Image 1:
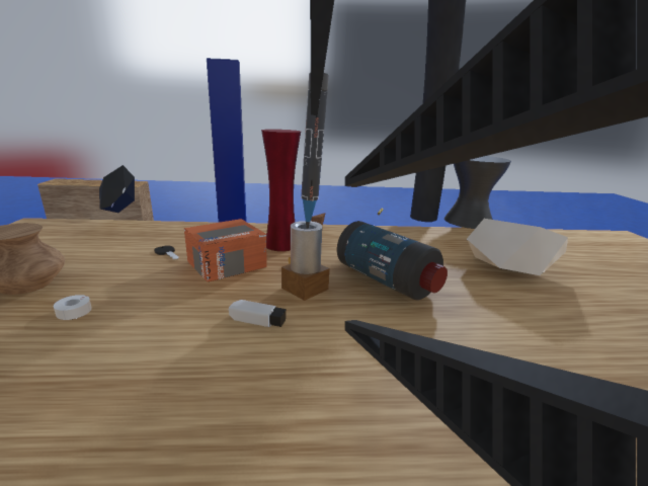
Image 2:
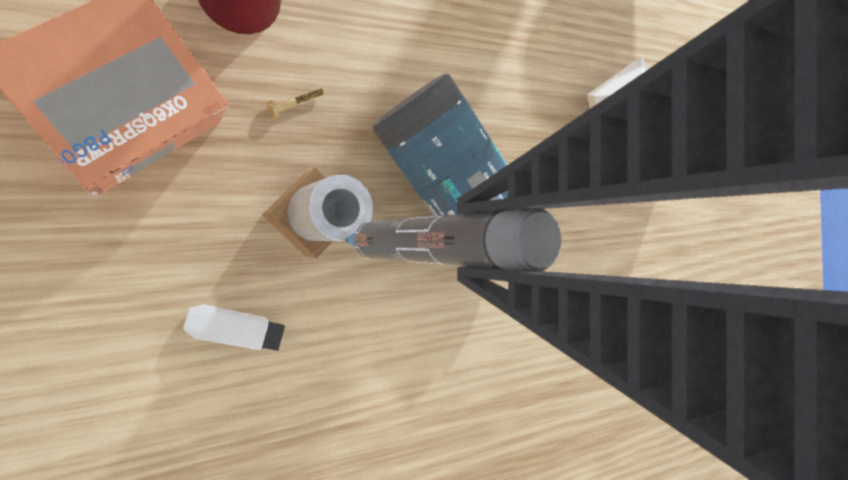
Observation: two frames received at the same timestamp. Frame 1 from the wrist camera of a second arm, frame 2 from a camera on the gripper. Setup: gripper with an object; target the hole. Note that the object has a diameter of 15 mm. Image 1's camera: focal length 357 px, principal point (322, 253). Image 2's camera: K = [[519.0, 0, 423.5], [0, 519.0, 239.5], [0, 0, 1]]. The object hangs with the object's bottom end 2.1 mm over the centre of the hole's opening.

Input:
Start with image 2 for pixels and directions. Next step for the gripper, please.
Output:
Swing the object's rear end 3 degrees toward the camera, pivoting on its leading end. Move the object 14.3 mm up in the image. Then slide it straight in.
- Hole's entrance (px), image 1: (306, 225)
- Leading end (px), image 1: (307, 228)
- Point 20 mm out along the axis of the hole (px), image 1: (307, 204)
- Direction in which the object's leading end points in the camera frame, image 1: [-0.09, 0.92, 0.39]
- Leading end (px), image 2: (346, 239)
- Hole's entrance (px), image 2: (342, 207)
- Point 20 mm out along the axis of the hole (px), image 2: (358, 204)
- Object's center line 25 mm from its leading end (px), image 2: (369, 239)
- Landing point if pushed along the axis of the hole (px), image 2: (345, 240)
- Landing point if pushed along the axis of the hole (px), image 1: (307, 230)
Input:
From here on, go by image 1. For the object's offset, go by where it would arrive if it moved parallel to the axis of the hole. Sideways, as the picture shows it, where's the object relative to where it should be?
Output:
Too far right
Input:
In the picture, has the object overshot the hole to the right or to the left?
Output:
It has overshot to the right.
